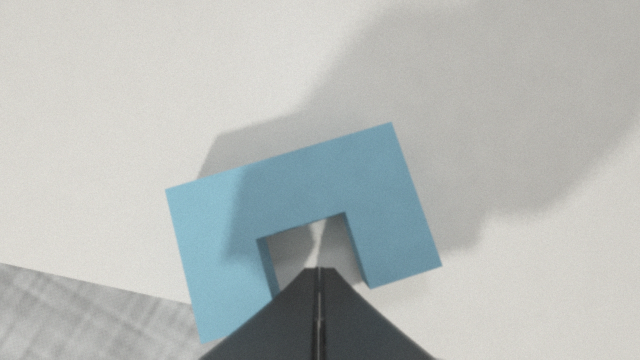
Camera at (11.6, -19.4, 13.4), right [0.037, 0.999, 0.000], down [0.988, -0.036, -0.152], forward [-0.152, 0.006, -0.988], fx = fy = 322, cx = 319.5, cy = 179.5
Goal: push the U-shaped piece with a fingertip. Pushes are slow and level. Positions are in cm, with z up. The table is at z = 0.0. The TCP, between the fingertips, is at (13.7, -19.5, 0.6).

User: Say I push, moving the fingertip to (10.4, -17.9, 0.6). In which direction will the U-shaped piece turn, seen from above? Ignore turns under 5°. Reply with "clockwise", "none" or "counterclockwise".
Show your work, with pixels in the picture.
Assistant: The push goes from (319, 285) to (356, 198).
In the picture, it goes mostly up.
The center of mass is at (300, 219).
The push's line passes right of the center of mass.
Pushing up, right of the center of mass, turns it counterclockwise.
Answer: counterclockwise
